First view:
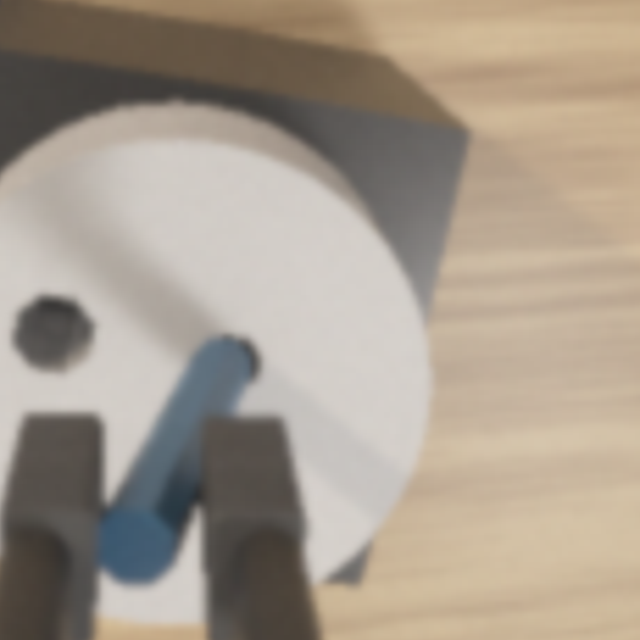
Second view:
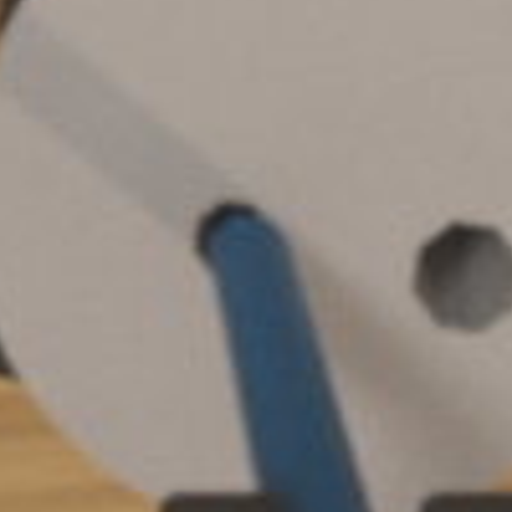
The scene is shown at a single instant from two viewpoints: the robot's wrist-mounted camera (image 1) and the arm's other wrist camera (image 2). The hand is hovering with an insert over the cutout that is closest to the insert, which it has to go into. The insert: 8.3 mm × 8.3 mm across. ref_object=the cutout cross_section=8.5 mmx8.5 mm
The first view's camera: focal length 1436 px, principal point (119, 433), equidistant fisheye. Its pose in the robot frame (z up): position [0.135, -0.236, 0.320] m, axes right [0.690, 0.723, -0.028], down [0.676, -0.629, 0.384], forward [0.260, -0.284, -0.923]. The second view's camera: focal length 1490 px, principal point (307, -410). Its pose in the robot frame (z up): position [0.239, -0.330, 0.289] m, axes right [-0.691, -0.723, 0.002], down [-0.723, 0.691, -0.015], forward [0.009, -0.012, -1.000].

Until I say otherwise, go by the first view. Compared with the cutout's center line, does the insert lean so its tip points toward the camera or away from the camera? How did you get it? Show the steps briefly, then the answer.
Tip at (221, 365)
50 mm back along its center line: (165, 483)
If it were straight, that would be at (237, 518)
The difference has a component of 39.6 px toward the camera
At about 8.1 px/mm, that's 39.6 / 8.1 = 4.9 mm
Its rear end leans asin(4.9 / 50) = 6° that way, so its tip points away from the camera
=> away
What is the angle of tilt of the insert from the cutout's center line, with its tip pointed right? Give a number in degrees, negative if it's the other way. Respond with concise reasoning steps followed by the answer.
Tip at (221, 365)
50 mm back along its center line: (165, 483)
If it were straight, that would be at (237, 518)
The difference has a component of 67.7 px left
At about 8.96 px/mm, that's 67.7 / 8.96 = 7.6 mm
Its rear end leans asin(7.6 / 50) = 9° that way, so its tip points right
=> 9
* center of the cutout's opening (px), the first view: (232, 363)
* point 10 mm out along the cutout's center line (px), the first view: (235, 387)
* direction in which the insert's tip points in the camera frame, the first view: [0.19, -0.31, 0.93]
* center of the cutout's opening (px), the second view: (232, 240)
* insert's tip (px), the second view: (247, 251)
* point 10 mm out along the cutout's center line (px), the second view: (228, 280)
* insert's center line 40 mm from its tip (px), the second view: (308, 490)
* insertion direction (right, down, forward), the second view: [0.00, 0.01, 1.00]
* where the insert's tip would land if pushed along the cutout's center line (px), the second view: (248, 243)
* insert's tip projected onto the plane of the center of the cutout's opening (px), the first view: (220, 361)
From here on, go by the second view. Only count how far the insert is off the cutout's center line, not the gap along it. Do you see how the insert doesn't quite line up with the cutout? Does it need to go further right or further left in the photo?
It needs to go further left.
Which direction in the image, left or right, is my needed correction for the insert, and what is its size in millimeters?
Left, 1.8 mm
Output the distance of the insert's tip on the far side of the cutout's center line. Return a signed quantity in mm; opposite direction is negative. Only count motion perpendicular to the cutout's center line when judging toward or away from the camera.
0.1
